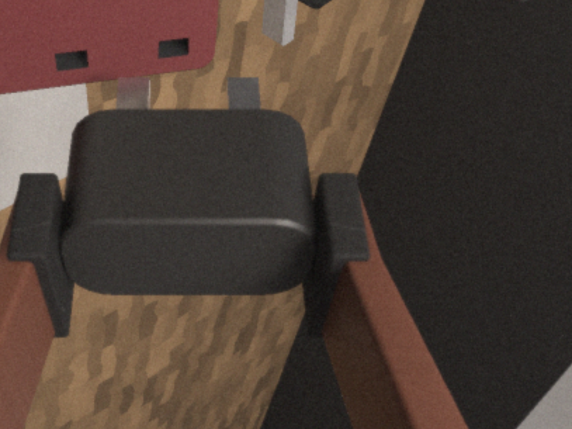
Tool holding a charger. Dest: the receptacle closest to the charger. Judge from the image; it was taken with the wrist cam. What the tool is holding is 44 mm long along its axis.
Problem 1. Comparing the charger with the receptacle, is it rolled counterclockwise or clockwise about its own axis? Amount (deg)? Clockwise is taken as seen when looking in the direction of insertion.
3° counterclockwise

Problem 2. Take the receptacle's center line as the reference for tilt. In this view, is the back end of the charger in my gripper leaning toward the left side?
Yes

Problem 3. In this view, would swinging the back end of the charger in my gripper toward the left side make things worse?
Yes

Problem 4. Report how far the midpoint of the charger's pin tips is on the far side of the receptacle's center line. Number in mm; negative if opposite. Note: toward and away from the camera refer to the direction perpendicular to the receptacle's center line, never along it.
3

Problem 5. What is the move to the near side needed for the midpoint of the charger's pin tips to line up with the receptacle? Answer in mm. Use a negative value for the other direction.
3
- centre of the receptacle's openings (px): (123,54)
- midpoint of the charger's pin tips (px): (188,83)
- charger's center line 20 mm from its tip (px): (188,156)
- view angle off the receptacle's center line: 37°

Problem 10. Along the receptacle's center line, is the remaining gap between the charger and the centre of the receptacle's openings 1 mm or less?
no
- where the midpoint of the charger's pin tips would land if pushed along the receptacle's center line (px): (173,46)
